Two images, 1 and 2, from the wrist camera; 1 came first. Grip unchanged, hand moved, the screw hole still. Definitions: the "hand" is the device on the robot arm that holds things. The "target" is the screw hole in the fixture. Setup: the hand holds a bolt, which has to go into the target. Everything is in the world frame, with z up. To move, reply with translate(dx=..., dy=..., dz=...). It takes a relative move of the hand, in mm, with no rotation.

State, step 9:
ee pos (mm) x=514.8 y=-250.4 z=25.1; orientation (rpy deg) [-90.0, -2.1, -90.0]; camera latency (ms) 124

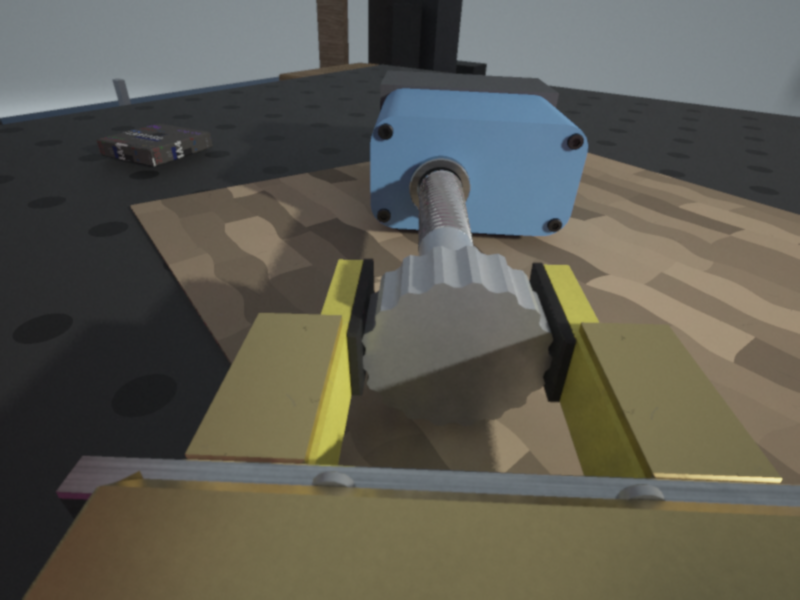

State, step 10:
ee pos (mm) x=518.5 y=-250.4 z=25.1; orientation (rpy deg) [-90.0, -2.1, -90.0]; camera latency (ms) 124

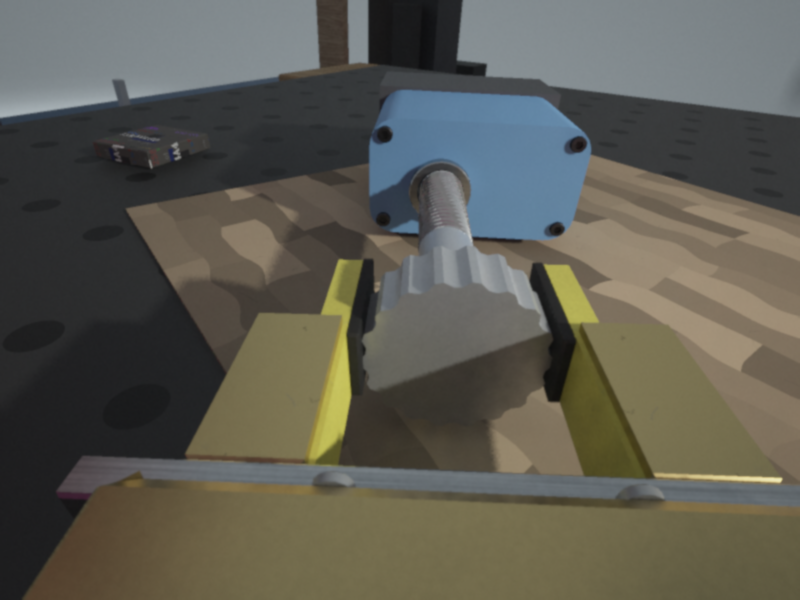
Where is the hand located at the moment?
x=518.5 y=-250.4 z=25.1

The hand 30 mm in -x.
translate(dx=-30.0, dy=0.0, dz=0.0)

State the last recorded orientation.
[-90.0, -2.1, -90.0]
